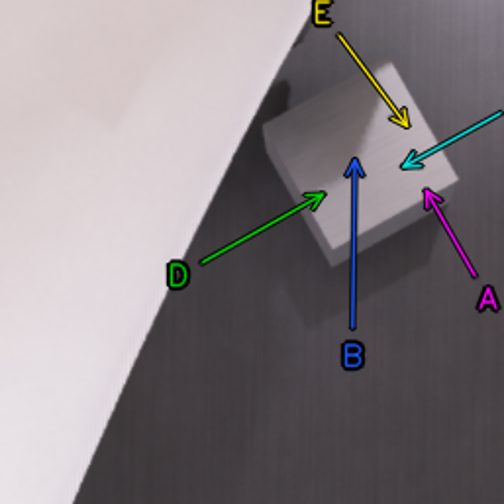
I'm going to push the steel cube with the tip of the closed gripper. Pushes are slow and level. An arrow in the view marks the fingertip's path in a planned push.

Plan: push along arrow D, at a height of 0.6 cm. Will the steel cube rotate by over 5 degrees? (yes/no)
no
